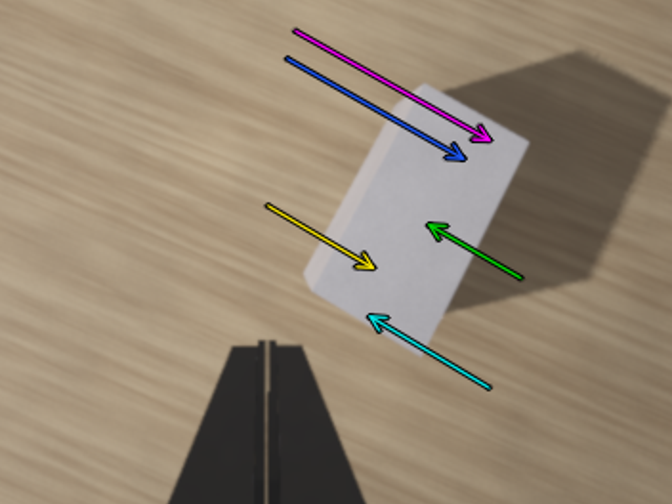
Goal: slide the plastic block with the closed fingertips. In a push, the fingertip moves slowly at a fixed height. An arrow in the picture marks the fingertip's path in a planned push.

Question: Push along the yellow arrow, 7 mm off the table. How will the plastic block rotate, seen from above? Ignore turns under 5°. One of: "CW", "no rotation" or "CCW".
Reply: CCW
